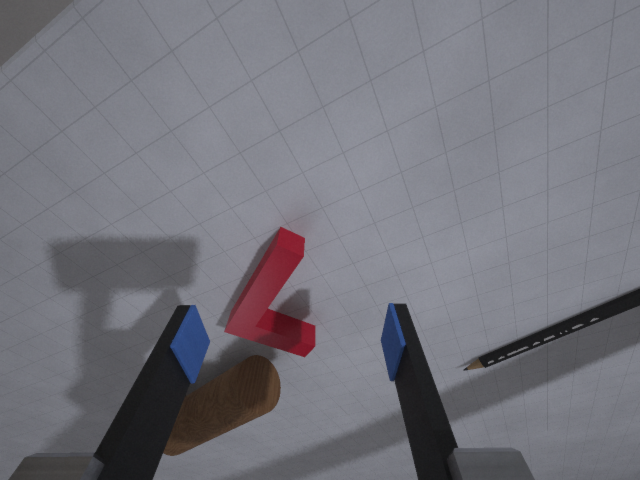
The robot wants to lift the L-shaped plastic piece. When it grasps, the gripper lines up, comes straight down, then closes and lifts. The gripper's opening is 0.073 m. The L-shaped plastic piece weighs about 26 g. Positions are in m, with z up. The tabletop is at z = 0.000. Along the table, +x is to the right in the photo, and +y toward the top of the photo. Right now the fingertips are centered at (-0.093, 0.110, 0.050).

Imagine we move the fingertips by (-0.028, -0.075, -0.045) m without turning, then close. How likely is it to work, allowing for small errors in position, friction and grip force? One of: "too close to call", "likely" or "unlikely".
too close to call

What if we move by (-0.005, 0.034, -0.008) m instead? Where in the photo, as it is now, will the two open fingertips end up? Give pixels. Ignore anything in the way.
(173, 242) and (379, 241)

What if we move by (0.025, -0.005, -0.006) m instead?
(269, 319) and (436, 317)
